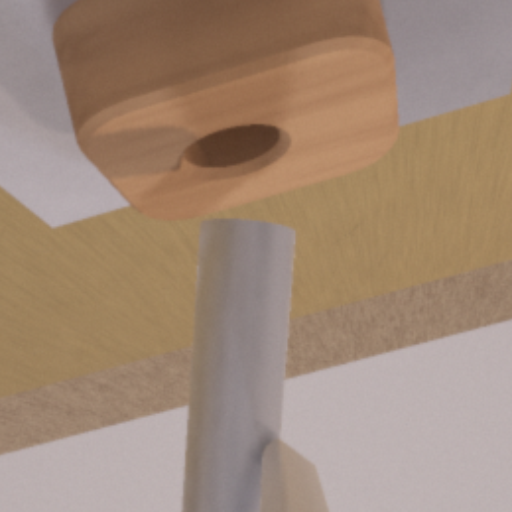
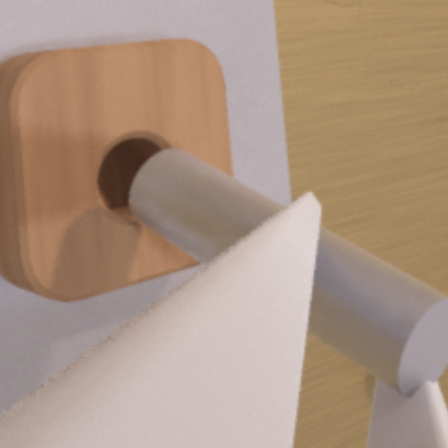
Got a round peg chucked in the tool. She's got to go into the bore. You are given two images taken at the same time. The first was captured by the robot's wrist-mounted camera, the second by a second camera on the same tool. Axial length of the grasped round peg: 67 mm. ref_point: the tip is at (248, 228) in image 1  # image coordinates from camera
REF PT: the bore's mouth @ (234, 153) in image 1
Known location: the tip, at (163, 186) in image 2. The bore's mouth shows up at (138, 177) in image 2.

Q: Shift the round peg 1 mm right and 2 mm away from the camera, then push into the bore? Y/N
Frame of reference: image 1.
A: No. Tilt the round peg's tail end 18° right and 10° toward the camera, pivoting on its tip. Then make that move, and slide it straight in.
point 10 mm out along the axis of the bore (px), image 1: (248, 210)
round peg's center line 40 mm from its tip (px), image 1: (231, 469)
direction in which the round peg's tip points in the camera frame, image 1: [0.08, -0.99, -0.10]
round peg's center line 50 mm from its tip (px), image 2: (349, 298)
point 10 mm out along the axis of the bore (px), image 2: (162, 180)
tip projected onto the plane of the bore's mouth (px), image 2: (130, 182)
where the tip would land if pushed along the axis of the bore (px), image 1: (229, 150)
